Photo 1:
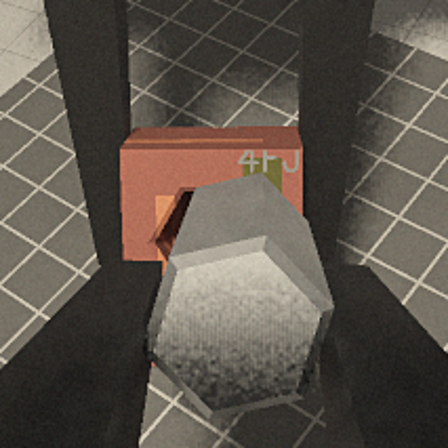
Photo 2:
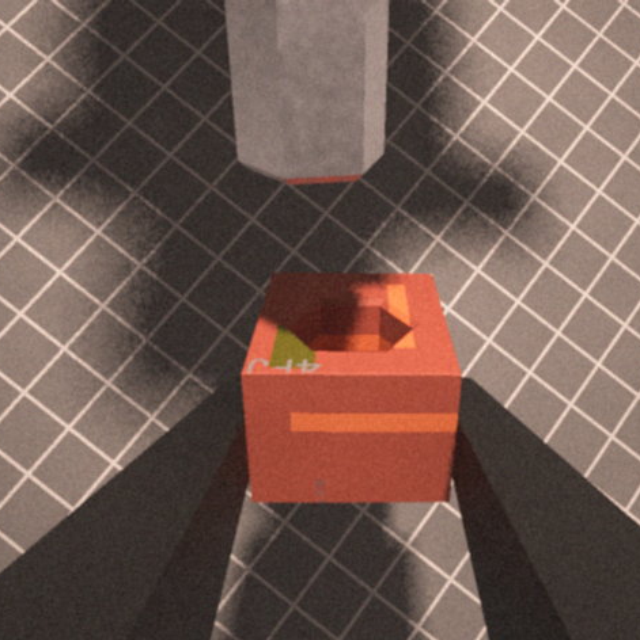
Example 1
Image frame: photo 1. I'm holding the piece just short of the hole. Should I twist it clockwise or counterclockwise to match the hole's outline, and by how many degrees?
Clockwise, 13 degrees.
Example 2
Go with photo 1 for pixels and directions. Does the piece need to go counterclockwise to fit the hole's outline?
No
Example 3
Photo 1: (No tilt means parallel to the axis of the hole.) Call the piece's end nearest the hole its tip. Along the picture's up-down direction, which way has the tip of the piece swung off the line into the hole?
Downward
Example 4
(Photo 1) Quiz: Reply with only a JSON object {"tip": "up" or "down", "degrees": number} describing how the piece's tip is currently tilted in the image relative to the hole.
{"tip": "down", "degrees": 5}
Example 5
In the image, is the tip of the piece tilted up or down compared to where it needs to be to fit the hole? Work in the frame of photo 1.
down
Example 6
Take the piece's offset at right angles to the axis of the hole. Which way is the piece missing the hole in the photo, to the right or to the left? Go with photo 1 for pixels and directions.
It's missing it to the right.
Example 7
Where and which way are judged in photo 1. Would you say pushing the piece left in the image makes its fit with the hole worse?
No
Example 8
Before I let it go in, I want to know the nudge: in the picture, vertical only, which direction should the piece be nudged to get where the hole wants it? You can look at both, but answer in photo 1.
Down
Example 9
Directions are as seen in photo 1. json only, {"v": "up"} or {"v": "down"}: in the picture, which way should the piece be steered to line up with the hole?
{"v": "down"}
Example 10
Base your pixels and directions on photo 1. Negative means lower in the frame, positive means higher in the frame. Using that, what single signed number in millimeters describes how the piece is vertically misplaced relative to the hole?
+9.4 mm
